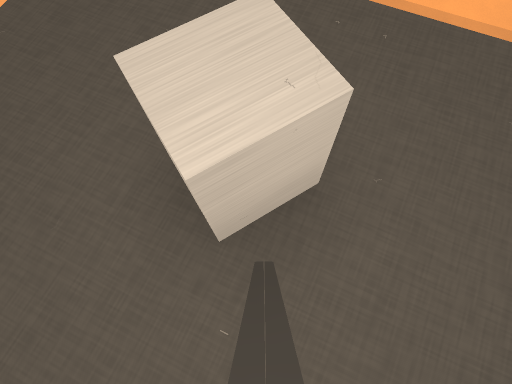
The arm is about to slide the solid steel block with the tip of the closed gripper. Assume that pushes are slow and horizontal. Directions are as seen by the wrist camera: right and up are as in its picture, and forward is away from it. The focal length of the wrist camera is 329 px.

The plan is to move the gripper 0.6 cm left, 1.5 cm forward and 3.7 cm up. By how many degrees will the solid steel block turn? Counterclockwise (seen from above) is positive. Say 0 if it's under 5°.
0

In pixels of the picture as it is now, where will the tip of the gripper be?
(244, 151)

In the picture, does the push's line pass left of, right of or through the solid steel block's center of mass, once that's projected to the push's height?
Through it

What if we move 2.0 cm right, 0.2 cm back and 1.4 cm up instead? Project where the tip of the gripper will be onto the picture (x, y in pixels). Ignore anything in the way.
(332, 224)

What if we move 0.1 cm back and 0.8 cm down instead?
(264, 299)

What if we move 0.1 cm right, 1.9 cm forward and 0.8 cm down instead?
(265, 280)

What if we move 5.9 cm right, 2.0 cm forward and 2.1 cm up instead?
(427, 196)

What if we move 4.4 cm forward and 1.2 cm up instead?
(261, 217)

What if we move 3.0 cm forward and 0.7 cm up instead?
(262, 232)
